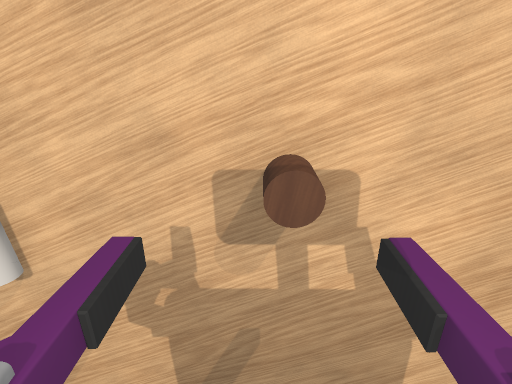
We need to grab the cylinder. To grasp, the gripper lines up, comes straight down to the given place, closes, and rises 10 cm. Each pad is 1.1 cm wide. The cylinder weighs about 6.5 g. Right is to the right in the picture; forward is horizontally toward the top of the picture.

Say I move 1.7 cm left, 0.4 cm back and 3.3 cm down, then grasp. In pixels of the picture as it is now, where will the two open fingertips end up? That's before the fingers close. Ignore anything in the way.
(133, 216) and (306, 216)

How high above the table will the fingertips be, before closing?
1.6 cm

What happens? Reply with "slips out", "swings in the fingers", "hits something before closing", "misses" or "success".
hits something before closing

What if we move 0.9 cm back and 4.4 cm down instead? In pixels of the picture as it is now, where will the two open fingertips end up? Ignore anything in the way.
(181, 215) and (340, 216)

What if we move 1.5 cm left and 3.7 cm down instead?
(140, 204) and (310, 205)
